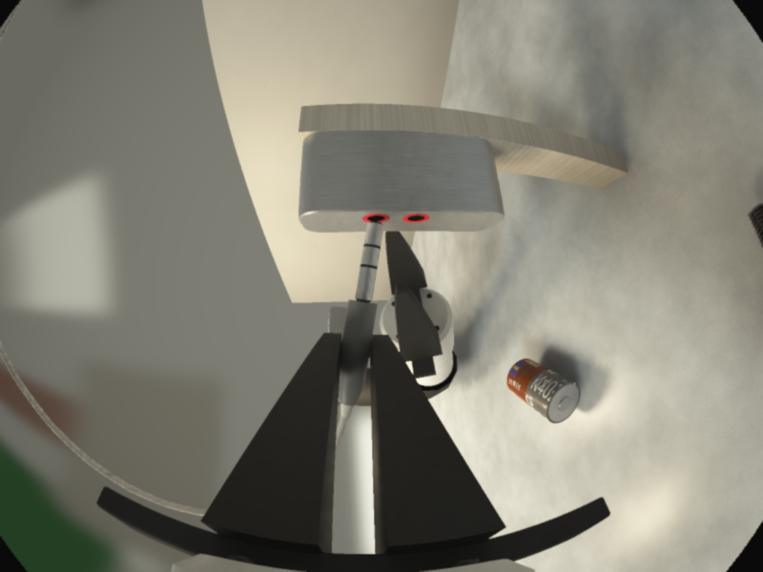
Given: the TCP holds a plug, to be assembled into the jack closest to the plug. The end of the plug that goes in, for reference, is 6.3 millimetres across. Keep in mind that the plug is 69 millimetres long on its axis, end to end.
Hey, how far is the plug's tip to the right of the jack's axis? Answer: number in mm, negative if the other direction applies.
-0.1
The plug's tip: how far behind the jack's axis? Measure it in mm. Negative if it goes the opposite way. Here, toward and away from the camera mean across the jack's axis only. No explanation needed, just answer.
+0.1
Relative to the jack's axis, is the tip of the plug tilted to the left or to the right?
right
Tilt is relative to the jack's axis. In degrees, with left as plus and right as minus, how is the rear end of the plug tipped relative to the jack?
+11°
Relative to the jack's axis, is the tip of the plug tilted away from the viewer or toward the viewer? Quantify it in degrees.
3° toward
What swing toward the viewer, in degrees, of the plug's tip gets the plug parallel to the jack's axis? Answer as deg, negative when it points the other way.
-3
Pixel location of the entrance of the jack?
(376, 218)
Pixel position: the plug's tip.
(376, 222)
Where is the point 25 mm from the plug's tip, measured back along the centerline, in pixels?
(365, 288)
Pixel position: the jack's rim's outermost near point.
(376, 215)
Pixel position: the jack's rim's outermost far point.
(376, 221)
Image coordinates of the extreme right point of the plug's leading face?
(381, 223)
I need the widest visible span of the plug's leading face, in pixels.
12
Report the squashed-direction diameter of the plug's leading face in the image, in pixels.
3
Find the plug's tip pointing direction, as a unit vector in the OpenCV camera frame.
[0.16, -0.99, 0.05]
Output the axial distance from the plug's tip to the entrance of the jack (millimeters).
1.7
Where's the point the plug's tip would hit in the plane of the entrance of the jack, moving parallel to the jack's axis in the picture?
(375, 218)
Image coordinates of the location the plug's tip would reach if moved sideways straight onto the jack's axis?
(376, 222)
